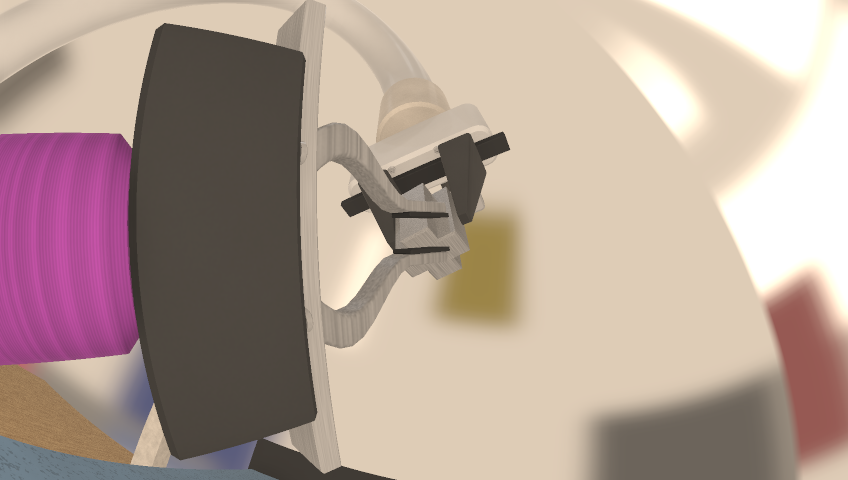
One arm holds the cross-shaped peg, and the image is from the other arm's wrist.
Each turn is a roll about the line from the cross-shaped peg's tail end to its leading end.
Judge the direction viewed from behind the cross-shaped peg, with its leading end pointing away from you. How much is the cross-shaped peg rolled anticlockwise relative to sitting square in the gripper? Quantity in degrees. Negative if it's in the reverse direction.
-7

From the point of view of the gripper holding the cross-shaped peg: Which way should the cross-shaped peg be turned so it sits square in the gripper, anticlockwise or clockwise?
Anticlockwise
